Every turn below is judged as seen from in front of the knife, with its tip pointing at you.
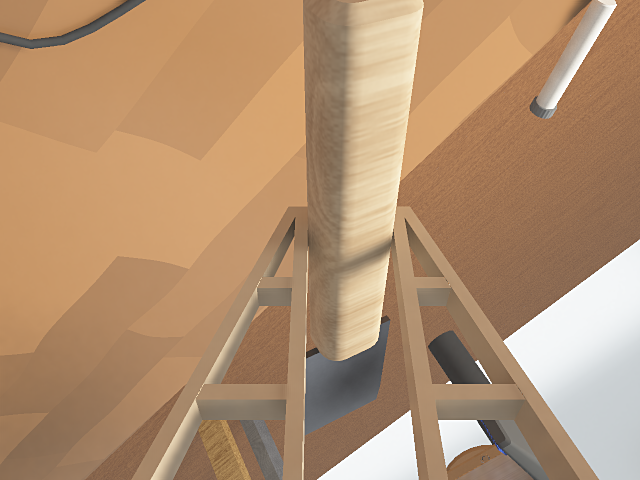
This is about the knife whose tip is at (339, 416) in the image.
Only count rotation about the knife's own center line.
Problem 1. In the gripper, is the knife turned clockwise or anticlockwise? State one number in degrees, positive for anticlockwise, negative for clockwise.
-28
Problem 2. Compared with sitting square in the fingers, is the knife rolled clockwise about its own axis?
yes
